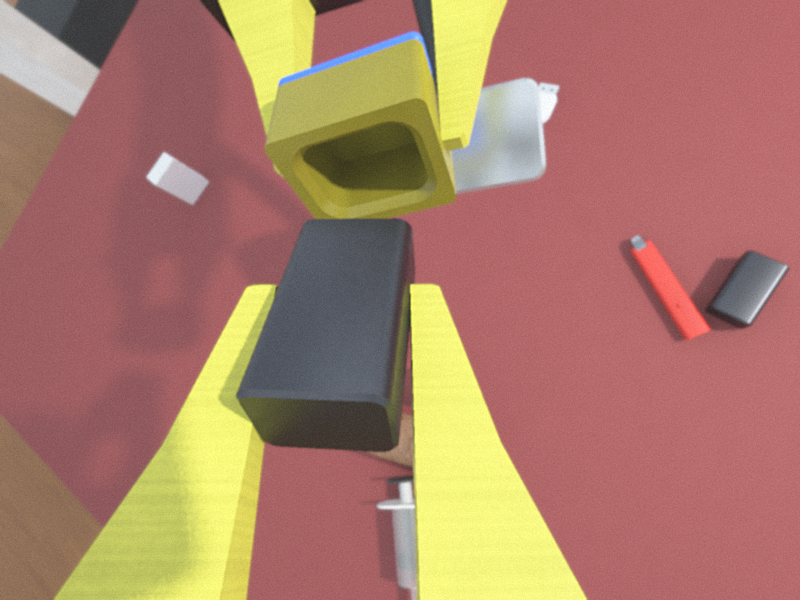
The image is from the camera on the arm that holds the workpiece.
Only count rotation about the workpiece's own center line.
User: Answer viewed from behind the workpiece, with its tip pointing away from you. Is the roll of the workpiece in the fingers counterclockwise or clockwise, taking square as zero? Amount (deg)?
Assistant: 5° counterclockwise
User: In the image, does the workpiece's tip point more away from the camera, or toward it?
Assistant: away
